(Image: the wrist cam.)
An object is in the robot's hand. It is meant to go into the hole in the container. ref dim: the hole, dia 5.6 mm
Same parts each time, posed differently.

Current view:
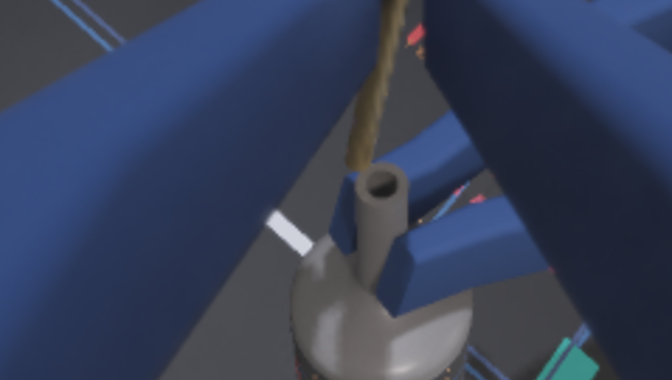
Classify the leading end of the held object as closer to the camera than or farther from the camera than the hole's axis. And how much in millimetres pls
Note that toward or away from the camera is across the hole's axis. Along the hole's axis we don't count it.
Farther, 4.6 mm
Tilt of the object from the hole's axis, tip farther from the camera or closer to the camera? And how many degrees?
Farther, 7°
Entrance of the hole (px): (382, 184)

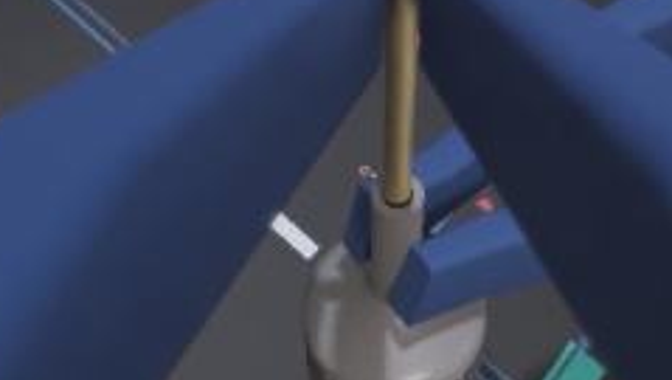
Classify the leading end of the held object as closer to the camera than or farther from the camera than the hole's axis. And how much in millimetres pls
0.0 mm
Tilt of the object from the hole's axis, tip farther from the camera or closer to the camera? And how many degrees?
0°
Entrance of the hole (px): (397, 194)
